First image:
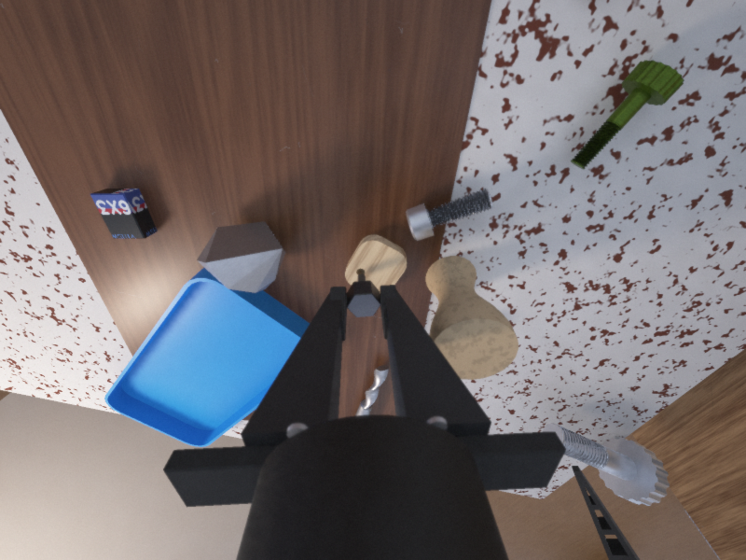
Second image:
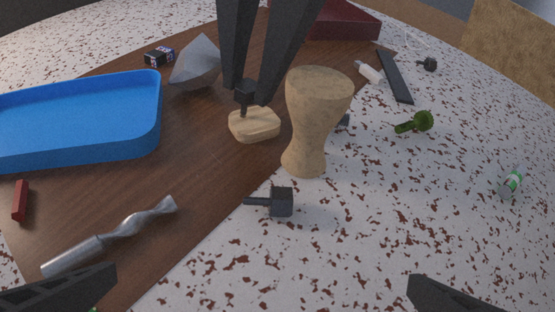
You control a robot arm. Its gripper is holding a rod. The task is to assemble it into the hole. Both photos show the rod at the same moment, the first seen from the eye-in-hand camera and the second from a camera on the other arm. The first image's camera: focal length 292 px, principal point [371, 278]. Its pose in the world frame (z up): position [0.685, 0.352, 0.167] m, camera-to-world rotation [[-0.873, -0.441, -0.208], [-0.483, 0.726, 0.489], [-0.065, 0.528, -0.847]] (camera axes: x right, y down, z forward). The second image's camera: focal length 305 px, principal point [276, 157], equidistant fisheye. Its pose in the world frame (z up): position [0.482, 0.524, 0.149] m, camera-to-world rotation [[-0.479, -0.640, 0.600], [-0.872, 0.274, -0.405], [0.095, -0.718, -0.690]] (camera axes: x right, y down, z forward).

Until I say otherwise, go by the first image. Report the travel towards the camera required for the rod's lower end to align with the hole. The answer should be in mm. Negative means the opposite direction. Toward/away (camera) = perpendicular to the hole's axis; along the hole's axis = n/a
1
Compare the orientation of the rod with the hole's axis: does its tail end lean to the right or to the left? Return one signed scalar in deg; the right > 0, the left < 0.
9
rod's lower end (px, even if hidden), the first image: [361, 276]
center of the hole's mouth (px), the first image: [360, 272]
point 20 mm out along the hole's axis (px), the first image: [357, 290]
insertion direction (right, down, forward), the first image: [0.07, -0.53, 0.85]
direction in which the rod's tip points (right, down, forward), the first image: [-0.08, -0.58, 0.81]
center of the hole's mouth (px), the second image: [243, 115]
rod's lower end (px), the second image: [243, 113]
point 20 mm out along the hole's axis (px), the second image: [244, 93]
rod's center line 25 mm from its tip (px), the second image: [246, 88]
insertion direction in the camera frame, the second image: [-0.09, 0.72, 0.69]
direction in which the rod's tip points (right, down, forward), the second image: [-0.18, 0.61, 0.77]
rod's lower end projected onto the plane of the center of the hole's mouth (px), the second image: [243, 116]
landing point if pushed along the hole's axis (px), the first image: [361, 273]
